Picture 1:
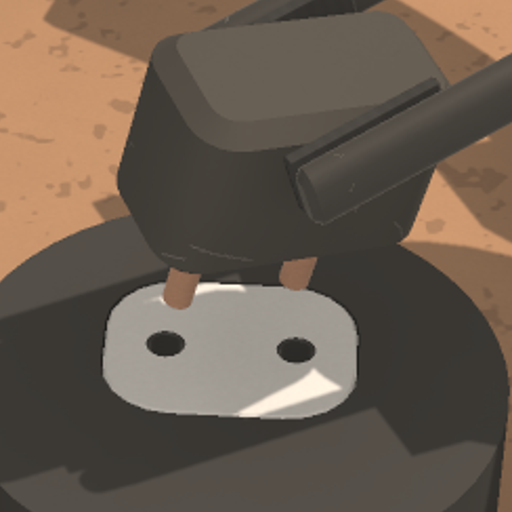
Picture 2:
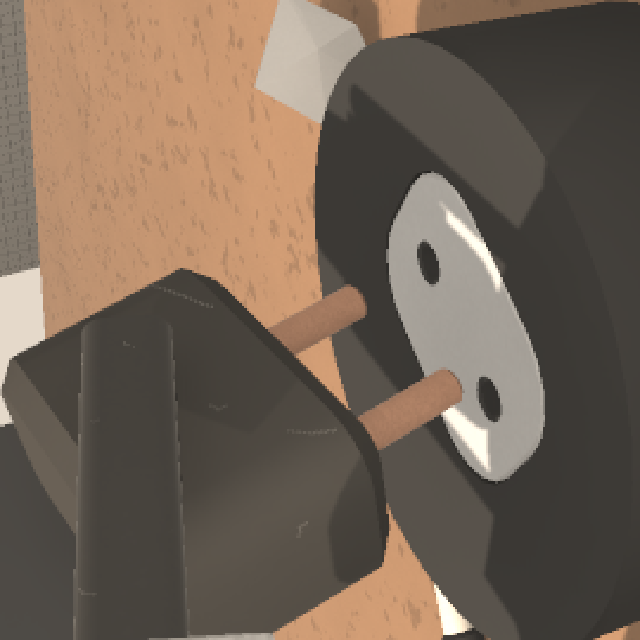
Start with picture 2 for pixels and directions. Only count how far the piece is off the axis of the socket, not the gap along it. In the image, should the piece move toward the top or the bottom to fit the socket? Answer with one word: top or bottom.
bottom

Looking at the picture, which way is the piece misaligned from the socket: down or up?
Up

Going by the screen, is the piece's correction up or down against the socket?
The correction is down on the screen.

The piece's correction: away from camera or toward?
Away from the camera.

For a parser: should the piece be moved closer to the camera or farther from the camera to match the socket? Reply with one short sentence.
It should be moved farther from the camera.

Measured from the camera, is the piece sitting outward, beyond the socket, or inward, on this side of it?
Inward

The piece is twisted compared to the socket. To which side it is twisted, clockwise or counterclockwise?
Counterclockwise

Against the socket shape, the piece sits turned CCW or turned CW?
CCW

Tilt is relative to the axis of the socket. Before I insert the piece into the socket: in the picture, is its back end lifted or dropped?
Dropped

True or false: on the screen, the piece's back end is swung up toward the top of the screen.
False

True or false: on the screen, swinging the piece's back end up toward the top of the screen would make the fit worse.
False
